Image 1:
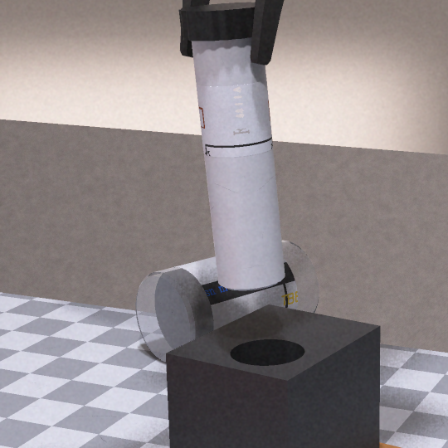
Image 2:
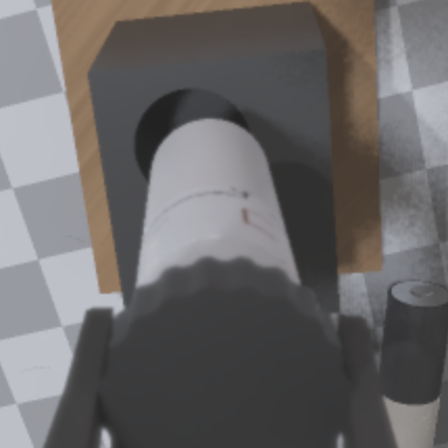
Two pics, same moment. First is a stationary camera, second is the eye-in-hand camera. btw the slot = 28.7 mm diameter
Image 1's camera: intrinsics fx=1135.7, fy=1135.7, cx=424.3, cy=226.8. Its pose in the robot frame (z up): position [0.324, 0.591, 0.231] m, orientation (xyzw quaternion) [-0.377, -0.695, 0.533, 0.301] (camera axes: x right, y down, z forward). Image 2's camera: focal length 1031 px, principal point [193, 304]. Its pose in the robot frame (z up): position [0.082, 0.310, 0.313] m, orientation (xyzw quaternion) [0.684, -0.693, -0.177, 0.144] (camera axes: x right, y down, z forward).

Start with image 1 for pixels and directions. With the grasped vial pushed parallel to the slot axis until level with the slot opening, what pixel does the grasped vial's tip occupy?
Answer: [253, 351]

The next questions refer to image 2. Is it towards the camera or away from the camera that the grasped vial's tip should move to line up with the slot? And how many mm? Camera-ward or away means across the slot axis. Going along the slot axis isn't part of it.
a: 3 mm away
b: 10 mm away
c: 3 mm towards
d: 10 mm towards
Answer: a

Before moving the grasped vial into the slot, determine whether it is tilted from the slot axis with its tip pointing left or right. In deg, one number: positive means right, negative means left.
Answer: -2.2

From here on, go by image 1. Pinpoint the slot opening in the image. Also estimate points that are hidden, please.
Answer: [267, 352]

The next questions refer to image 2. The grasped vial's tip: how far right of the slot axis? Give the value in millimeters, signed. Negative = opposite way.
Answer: 5

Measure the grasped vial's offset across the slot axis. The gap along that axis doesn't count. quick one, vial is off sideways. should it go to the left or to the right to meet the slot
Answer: to the left

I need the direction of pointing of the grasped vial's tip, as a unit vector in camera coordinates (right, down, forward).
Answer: [0.00, -0.39, 0.92]

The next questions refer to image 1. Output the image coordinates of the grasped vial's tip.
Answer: [251, 280]

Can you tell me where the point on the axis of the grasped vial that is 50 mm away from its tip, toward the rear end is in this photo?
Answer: [238, 152]

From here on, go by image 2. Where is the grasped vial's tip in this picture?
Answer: [209, 176]

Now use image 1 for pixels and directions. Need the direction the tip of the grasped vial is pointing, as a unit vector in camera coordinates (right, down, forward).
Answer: [0.06, 0.96, 0.27]

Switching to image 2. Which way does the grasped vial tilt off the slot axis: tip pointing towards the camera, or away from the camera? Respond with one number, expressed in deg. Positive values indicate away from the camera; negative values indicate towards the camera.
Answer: 3.7

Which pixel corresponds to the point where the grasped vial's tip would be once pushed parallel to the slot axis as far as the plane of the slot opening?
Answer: [213, 136]

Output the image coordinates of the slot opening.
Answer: [192, 146]

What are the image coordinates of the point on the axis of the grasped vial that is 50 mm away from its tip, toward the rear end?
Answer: [215, 255]

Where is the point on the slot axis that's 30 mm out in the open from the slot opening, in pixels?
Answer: [186, 189]
